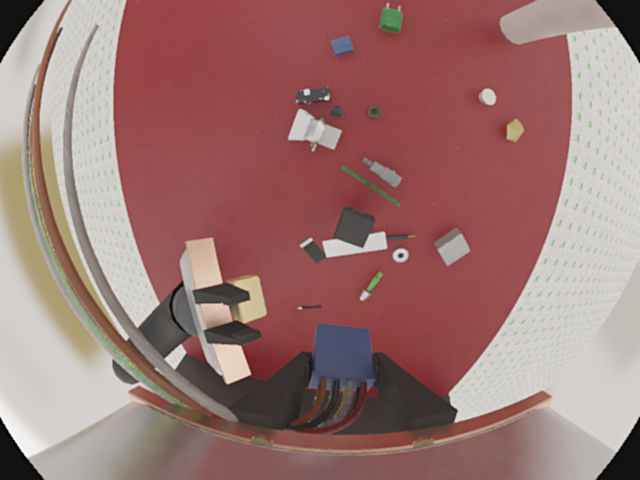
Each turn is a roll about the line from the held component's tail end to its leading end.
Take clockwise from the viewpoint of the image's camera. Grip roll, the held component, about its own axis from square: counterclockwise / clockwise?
Clockwise

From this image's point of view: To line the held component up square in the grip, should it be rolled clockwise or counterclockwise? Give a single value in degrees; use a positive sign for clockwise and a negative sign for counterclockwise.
-12

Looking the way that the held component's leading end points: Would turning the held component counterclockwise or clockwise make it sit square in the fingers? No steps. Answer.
Counterclockwise

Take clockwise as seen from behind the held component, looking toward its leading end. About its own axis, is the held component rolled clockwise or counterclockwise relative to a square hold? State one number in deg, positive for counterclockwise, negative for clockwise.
-12
